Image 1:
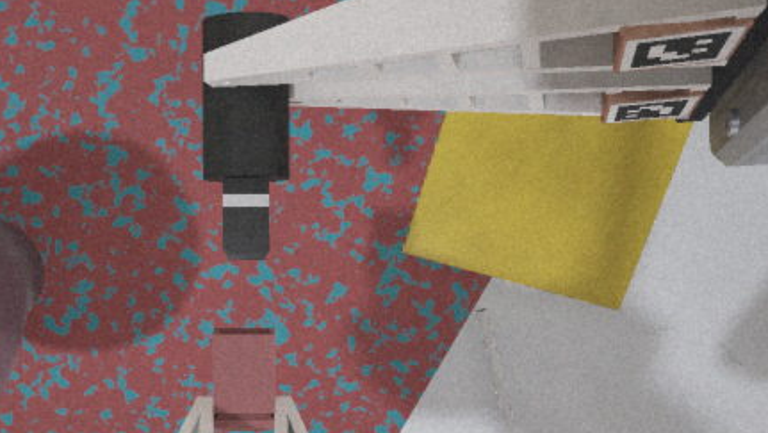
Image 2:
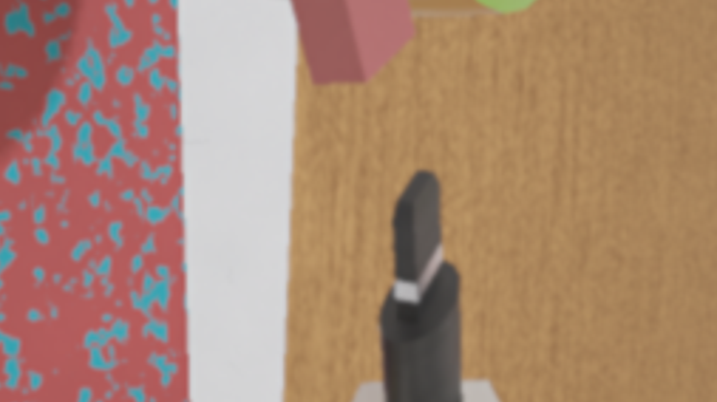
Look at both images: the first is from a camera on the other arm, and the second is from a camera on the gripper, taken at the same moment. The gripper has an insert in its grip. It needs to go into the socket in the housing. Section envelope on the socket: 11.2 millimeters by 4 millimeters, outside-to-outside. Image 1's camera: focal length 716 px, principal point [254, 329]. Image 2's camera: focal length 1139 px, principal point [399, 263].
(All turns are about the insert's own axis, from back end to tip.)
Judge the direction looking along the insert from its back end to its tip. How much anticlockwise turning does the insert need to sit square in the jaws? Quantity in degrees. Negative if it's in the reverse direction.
-19

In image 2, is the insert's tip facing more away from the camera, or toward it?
toward

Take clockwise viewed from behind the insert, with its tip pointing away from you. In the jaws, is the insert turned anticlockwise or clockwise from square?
anticlockwise
